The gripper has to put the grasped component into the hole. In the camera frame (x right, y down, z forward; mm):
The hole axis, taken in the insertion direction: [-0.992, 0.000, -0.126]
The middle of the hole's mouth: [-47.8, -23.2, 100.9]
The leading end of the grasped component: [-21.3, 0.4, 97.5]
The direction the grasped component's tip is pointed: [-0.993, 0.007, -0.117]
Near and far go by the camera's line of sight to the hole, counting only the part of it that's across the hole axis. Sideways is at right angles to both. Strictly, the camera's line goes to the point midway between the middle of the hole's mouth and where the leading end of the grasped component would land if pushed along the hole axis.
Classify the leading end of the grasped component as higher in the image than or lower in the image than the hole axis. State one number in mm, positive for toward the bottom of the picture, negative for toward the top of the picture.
22.7
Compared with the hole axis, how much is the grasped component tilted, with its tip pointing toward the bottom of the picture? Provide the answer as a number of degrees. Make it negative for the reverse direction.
0
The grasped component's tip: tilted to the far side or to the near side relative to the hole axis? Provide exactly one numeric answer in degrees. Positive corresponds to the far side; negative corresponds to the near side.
1
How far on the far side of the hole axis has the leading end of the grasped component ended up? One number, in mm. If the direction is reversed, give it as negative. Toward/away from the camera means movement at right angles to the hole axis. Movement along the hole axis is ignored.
-9.3
